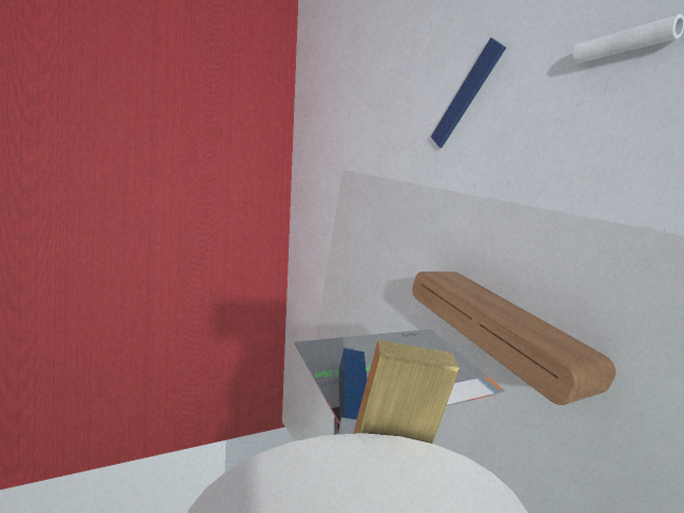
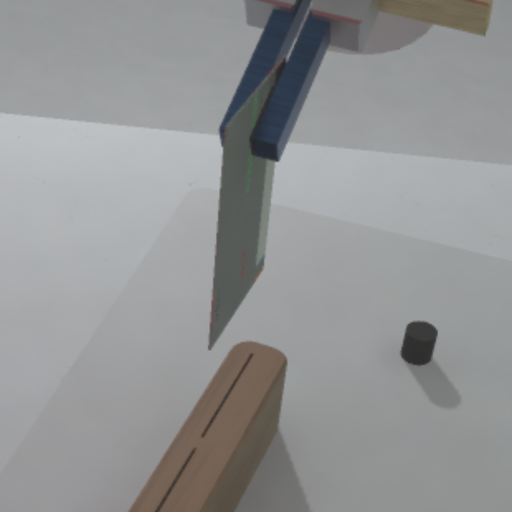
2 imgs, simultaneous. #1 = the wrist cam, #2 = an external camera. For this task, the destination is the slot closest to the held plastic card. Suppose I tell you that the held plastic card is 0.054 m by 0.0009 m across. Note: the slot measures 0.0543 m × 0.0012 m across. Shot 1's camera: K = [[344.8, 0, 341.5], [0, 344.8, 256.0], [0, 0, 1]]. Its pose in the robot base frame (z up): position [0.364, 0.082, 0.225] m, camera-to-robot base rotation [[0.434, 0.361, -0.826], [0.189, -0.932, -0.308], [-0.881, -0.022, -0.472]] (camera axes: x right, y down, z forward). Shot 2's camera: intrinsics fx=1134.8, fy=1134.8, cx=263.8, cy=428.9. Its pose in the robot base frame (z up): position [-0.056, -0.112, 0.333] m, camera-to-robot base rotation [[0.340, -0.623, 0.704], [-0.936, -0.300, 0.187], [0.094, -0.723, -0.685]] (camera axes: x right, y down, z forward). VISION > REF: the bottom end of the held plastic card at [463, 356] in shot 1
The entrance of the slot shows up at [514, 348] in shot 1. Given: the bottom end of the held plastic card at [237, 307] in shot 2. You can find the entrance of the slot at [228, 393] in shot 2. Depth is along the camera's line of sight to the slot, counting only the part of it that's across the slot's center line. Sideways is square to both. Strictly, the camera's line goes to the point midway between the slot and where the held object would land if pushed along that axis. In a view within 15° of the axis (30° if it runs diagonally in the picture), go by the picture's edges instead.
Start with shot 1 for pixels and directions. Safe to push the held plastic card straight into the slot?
Yes. It's lined up and straight, so guide it straight in.

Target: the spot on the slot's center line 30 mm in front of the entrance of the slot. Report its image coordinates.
[478, 353]

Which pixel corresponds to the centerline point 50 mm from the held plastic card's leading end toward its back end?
[386, 368]

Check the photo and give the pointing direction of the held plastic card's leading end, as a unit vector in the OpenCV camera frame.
[0.88, 0.03, 0.47]

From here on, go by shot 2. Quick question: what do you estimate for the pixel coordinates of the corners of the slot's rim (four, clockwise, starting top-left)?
[250, 354], [252, 355], [204, 436], [201, 435]

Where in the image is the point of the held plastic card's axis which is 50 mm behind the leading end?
[248, 188]

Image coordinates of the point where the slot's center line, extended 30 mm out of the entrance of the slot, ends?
[234, 333]

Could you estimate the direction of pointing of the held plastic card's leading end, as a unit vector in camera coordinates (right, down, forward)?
[-0.09, 0.72, 0.68]

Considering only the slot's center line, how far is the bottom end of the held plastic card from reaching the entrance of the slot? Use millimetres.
42.0 mm

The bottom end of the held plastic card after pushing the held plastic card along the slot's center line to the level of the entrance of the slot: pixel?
[228, 393]

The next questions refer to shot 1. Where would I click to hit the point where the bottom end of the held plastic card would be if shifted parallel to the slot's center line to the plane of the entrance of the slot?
[514, 348]

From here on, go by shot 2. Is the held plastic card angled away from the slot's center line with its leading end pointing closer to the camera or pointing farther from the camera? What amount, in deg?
0°
